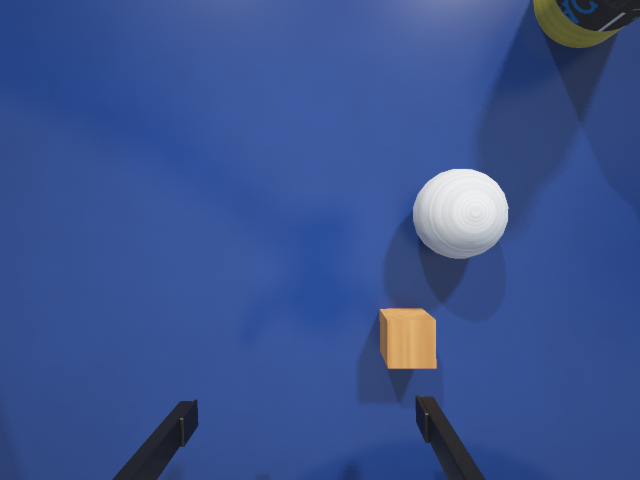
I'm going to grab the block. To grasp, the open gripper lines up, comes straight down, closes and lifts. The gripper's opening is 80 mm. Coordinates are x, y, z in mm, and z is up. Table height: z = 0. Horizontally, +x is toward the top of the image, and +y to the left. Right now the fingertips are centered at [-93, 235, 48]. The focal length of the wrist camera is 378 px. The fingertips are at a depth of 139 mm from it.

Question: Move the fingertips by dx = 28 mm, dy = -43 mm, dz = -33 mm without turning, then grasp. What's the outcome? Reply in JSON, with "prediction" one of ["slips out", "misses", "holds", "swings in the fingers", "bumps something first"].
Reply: {"prediction": "holds"}

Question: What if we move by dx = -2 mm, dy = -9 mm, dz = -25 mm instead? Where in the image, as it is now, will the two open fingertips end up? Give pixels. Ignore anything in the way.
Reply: [238, 391] and [423, 387]
